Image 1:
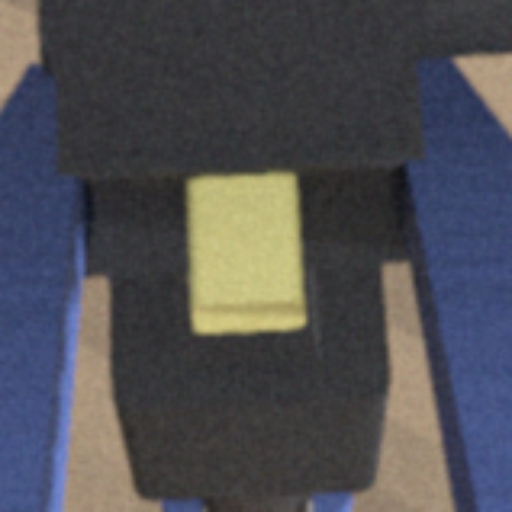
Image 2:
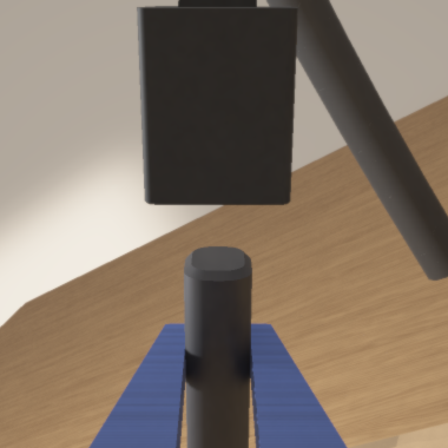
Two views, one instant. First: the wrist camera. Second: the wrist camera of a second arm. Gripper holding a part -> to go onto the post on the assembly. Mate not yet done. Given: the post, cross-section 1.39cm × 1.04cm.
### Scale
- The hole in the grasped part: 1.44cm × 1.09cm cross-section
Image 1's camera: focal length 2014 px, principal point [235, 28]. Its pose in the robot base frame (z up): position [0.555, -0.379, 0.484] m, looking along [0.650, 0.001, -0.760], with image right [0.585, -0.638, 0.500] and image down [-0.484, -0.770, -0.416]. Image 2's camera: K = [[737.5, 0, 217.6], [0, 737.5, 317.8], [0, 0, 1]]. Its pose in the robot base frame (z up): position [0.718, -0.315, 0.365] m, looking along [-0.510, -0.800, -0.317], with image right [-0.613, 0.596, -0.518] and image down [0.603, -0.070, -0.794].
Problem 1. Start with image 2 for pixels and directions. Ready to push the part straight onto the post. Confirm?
Yes. It's lined up and straight, so push it straight on.
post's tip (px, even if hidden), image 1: [251, 402]
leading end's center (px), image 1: [249, 360]
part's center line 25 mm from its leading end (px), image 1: [244, 245]
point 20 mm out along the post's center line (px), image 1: [248, 323]
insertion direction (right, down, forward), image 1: [0.02, 0.48, 0.88]
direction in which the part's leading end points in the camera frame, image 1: [0.02, 0.48, 0.88]
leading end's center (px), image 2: [218, 185]
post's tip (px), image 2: [218, 258]
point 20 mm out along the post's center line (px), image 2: [218, 124]
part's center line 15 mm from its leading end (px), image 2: [218, 79]
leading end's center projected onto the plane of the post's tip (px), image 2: [218, 258]
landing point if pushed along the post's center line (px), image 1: [251, 402]
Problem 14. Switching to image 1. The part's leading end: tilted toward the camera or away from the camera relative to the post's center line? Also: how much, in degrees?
0 deg
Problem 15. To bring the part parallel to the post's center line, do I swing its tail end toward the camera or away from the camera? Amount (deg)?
0 deg
